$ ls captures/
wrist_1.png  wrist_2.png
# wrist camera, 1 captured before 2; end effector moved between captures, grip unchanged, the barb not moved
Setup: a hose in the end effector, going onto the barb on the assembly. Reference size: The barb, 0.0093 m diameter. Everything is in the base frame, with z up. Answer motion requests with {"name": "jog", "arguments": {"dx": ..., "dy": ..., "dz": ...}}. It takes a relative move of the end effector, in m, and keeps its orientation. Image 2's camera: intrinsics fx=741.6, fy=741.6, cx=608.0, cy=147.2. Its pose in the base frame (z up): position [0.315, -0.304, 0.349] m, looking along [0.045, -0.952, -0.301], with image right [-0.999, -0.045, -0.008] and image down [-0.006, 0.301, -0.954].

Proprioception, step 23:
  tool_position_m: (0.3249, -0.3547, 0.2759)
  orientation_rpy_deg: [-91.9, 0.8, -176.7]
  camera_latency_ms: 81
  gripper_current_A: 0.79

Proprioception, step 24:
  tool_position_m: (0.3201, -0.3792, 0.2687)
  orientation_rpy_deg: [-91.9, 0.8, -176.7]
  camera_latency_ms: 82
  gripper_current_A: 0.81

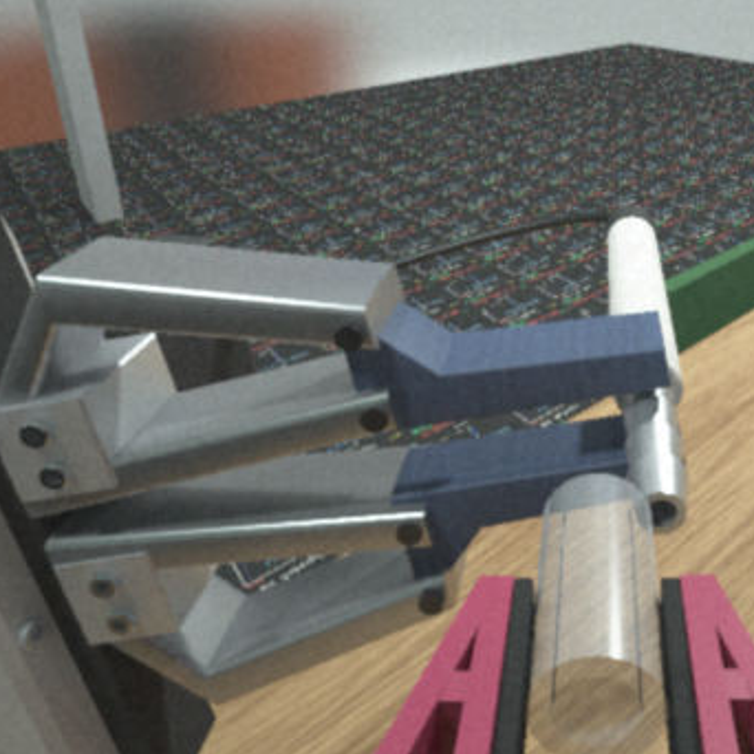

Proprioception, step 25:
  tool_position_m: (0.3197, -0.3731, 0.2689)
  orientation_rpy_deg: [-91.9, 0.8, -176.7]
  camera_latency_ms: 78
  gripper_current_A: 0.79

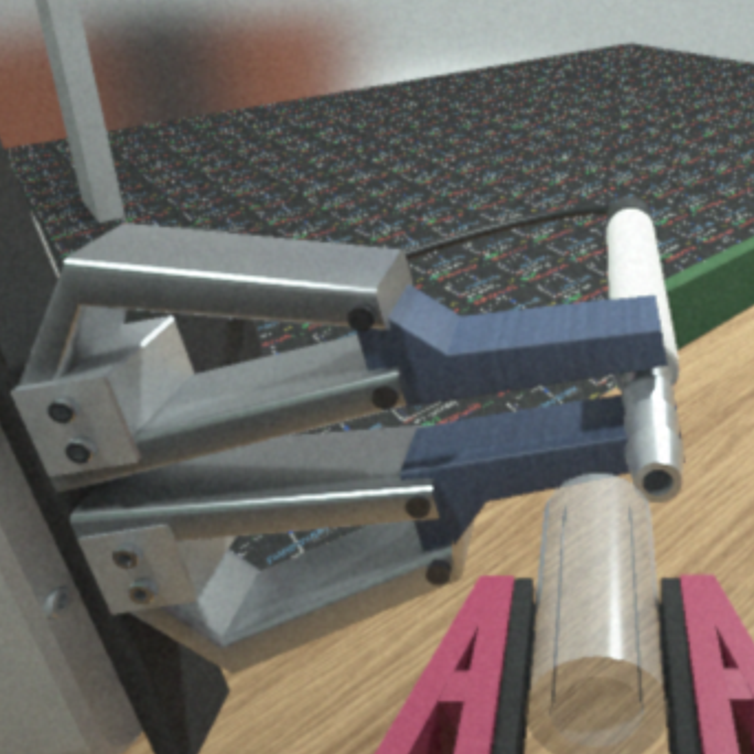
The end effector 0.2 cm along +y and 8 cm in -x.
{"name": "jog", "arguments": {"dx": -0.0800, "dy": 0.0020, "dz": 0.0000}}
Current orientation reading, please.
[-91.9, 0.8, -176.7]
